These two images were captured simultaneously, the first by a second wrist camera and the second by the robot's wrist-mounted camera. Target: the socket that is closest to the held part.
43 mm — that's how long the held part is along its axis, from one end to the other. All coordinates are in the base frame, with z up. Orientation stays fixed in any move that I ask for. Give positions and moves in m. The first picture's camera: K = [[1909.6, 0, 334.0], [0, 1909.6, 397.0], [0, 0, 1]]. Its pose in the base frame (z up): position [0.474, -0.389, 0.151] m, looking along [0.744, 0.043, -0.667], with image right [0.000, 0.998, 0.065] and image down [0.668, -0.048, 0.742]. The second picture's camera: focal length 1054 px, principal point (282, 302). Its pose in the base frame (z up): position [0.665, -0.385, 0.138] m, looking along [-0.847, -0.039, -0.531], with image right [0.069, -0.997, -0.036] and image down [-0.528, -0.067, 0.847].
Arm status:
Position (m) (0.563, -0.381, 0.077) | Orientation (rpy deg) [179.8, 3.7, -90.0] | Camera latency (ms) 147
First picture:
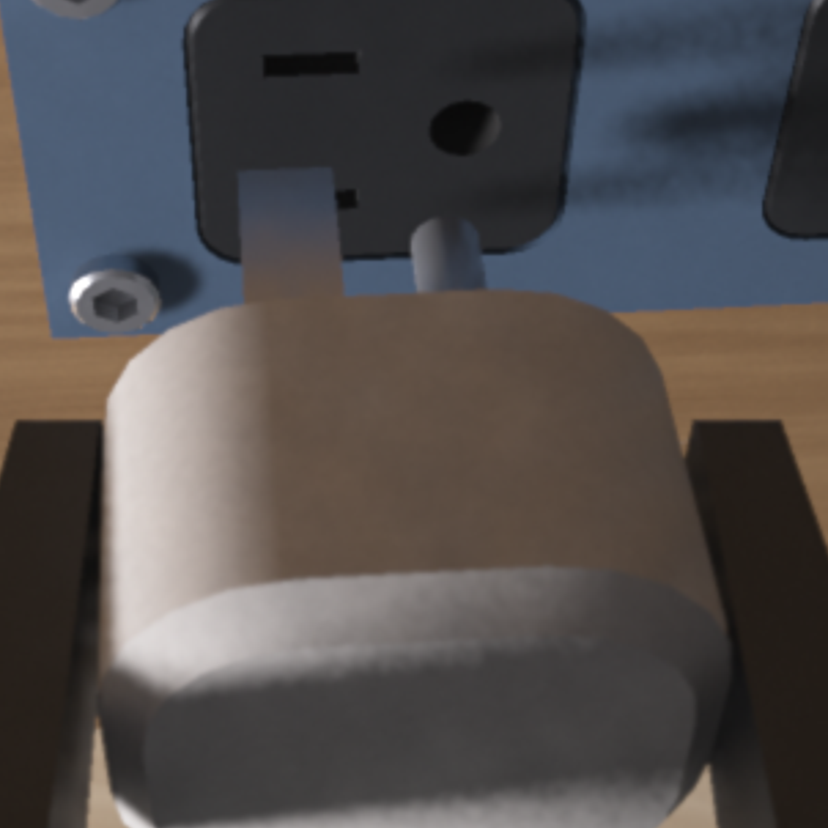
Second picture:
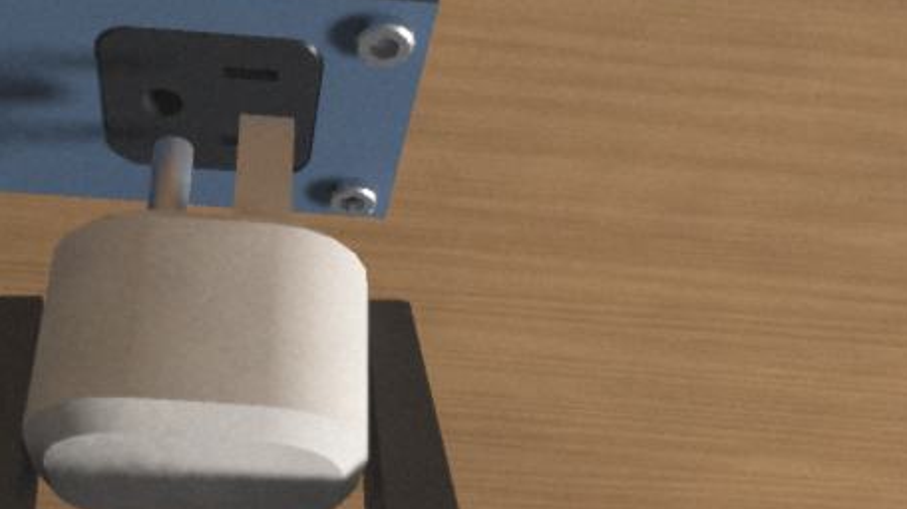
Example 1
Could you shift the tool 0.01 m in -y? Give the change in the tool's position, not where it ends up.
(0.000, -0.010, 0.000)
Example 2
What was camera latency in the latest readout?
147 ms
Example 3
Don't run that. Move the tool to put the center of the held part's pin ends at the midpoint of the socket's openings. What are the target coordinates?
(0.561, -0.379, 0.068)
